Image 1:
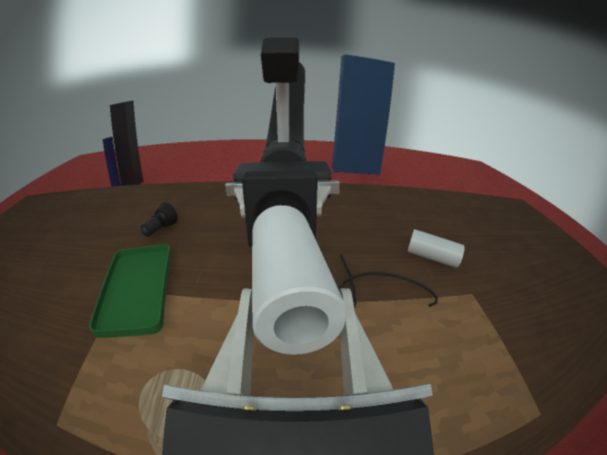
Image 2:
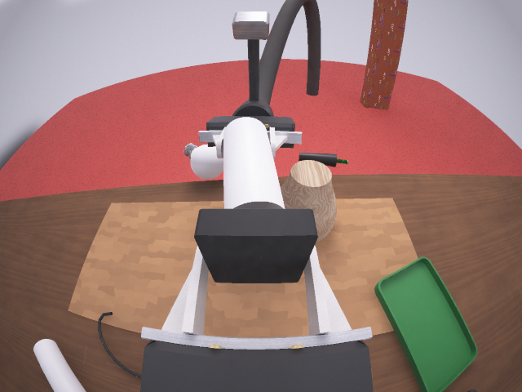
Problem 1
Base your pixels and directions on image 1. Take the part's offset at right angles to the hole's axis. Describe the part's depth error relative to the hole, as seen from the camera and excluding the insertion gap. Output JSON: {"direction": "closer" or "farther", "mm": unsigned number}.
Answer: {"direction": "farther", "mm": 3.0}
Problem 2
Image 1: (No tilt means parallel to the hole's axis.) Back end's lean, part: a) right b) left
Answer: a
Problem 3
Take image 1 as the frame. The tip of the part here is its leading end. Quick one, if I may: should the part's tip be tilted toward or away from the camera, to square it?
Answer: Toward
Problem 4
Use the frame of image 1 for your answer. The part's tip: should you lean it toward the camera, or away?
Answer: toward
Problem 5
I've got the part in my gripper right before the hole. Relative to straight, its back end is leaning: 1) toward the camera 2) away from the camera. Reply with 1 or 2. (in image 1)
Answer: 1
